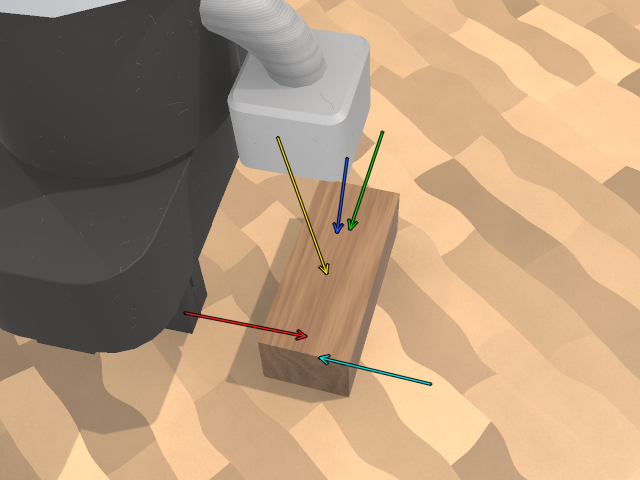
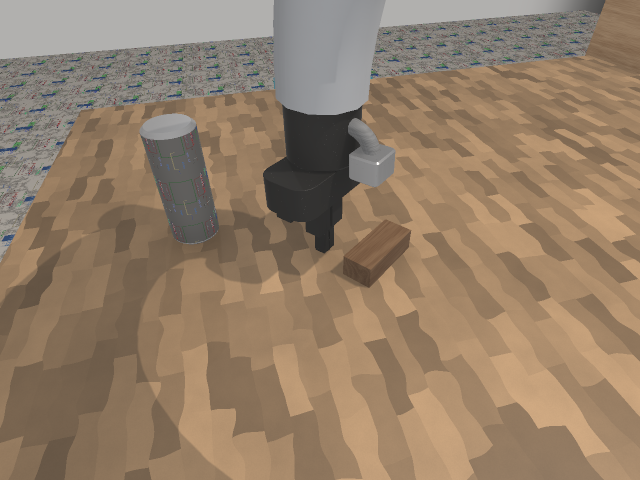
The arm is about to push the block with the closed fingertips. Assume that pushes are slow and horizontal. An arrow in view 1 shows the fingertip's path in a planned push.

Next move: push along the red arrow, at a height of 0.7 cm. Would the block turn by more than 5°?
Yes
